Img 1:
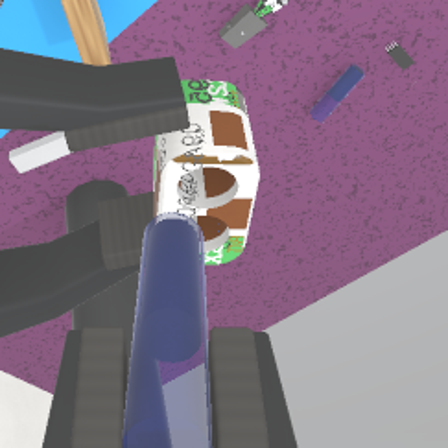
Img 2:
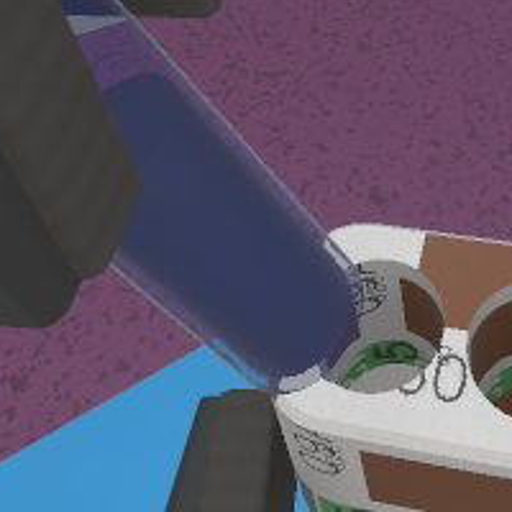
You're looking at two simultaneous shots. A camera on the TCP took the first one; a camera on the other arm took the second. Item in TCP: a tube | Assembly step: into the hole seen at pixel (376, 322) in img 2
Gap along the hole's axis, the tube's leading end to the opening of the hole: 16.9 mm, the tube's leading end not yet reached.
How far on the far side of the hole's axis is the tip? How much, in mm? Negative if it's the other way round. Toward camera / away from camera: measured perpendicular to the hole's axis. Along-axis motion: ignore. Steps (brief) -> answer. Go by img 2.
Img 2: tip at (304, 321), hole at (376, 322)
Img 1: tip at (173, 236), hole at (207, 188)
Let g be the gap along the axis, d the offset away from img 2's camera, and s the offset to the right in img 2
s ≈ -7.2 mm
In img 2 it looks 1.5 mm out along the axis: 0.49 g + 0.87 d + 0.05 s = 1.5
In img 1 it looks 9.8 mm out along the axis: 0.77 g - 0.18 d + 0.62 s = 9.8
Solving: g = 16.8 mm, d = -7.3 mm
Final answer: -7.3
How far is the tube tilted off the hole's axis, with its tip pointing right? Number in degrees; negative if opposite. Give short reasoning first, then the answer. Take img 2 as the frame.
Tip at (304, 321)
20 mm back along its center line: (190, 210)
If it were straight, that would be at (271, 192)
The difference has a component of 85.2 px left
At about 12.43 px/mm, that's 85.2 / 12.43 = 6.9 mm
Its tail end leans asin(6.9 / 20) = 20° that way, so its tip points right
Final answer: 20
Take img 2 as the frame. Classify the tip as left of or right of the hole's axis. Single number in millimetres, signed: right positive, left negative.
-7.2
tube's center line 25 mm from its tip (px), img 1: (171, 312)
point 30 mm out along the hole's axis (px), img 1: (221, 298)
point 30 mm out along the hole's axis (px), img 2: (347, 153)
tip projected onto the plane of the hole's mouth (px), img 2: (325, 407)
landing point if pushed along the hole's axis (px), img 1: (170, 178)
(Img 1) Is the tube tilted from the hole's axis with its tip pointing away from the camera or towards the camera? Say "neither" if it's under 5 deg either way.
away
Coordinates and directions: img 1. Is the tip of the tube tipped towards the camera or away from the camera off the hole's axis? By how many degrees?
20 deg away
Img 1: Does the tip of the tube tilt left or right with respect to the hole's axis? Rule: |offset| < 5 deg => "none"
none
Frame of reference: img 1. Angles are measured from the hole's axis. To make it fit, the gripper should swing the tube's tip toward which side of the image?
Left
